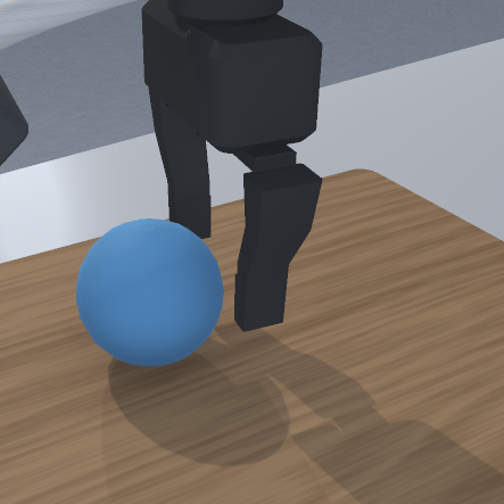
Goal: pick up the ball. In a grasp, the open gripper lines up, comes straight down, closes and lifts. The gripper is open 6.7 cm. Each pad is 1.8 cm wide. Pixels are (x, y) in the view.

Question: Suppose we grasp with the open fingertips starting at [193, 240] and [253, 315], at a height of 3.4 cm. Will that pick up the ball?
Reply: No
